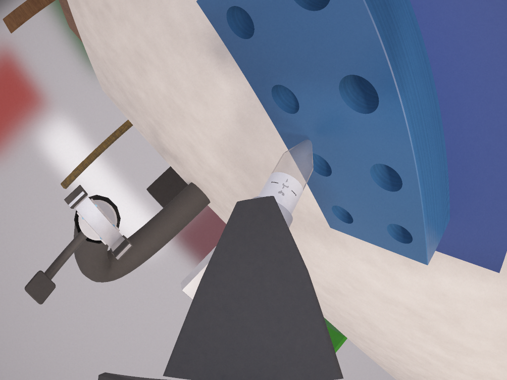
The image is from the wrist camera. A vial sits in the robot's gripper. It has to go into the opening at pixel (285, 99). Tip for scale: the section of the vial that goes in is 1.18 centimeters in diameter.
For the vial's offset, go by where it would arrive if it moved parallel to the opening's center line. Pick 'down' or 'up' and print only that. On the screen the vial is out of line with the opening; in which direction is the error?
down
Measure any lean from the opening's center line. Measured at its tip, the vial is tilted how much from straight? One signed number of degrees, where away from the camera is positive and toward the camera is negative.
+11°
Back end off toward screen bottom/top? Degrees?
Toward screen bottom, 11°
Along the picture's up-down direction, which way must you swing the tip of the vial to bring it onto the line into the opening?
Downward
